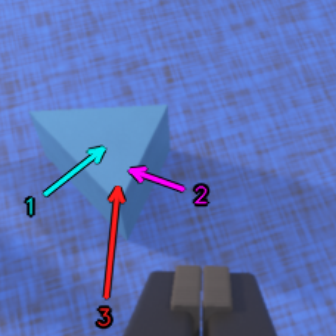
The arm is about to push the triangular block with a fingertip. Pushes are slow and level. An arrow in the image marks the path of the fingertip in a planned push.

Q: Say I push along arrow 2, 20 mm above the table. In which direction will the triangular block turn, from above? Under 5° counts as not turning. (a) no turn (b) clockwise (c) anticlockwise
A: a
